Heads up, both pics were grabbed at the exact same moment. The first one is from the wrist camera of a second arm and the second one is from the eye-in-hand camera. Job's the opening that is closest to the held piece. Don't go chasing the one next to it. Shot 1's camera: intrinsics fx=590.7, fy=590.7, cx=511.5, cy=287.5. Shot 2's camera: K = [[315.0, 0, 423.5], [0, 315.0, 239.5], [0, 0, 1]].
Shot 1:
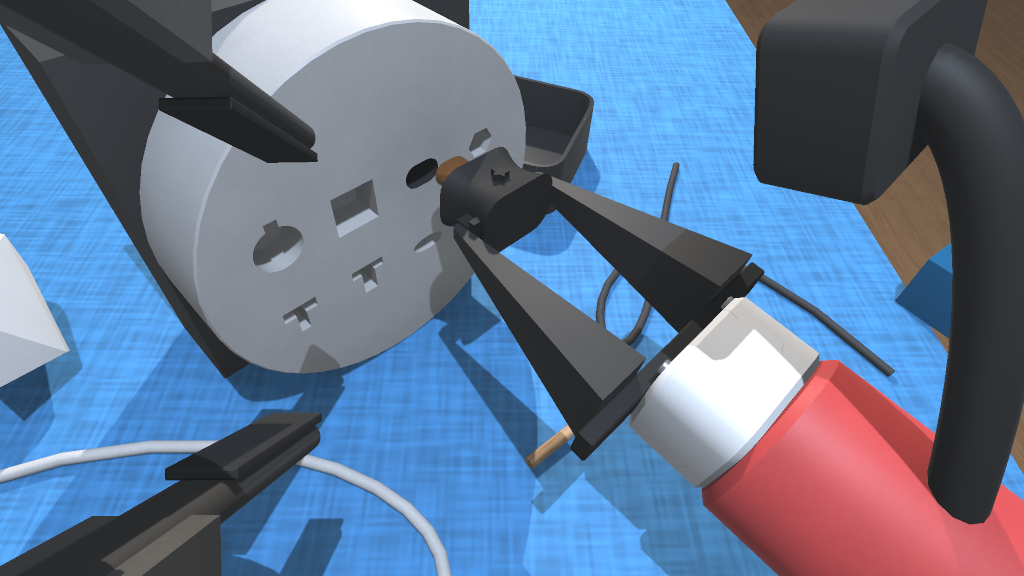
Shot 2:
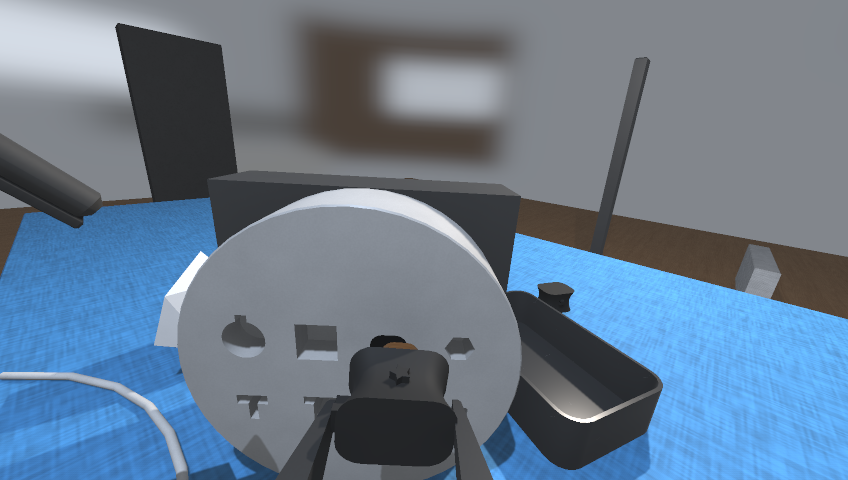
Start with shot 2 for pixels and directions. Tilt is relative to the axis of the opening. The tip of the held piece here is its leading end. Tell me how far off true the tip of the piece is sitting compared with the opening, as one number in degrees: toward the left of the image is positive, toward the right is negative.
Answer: 1.6°
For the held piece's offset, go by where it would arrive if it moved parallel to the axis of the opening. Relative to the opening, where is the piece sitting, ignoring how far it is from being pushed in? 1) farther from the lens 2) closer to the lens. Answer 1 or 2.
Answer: 2
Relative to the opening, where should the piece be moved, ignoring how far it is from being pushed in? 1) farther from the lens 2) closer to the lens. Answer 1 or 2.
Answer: 1
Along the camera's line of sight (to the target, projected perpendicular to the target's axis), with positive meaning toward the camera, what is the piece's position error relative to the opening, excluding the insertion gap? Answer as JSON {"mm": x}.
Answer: {"mm": 6}
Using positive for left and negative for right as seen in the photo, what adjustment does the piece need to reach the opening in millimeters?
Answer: +5 mm
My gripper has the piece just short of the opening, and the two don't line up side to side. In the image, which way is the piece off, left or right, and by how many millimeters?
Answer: Right, 5 mm
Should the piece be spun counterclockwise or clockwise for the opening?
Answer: Counterclockwise
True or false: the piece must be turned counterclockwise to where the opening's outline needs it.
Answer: True
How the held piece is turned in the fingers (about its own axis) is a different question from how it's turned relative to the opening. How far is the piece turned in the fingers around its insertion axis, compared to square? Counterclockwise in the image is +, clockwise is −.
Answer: -6.4°
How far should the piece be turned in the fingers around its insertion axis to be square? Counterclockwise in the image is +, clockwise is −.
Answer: 6.4°
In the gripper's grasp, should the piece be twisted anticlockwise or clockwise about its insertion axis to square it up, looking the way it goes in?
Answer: Anticlockwise
